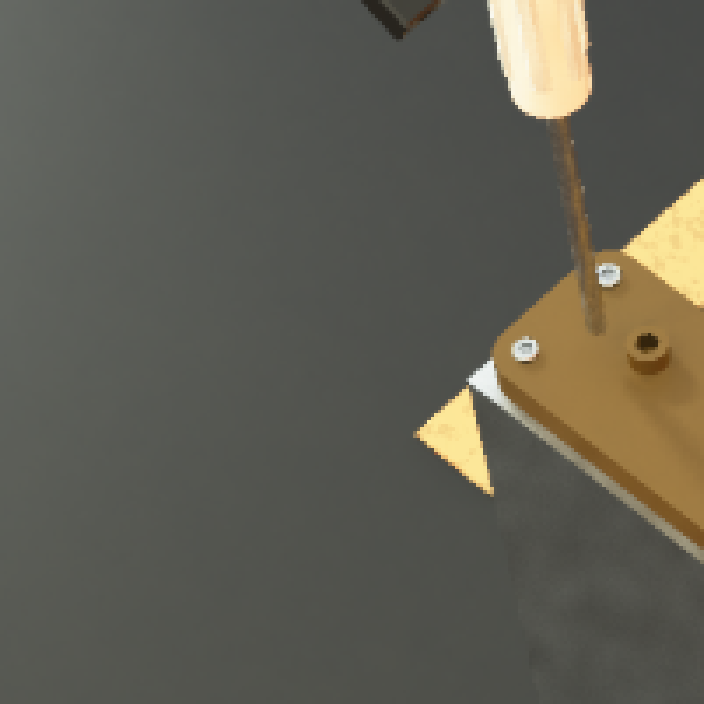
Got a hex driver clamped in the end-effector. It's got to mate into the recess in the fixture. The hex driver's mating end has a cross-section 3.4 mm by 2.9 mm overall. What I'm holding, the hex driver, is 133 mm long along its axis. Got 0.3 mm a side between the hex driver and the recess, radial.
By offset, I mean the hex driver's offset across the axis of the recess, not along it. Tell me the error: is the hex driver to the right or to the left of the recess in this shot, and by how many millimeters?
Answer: To the left, 7 millimeters
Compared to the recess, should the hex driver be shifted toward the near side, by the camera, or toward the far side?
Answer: Toward the near side, 4 mm.
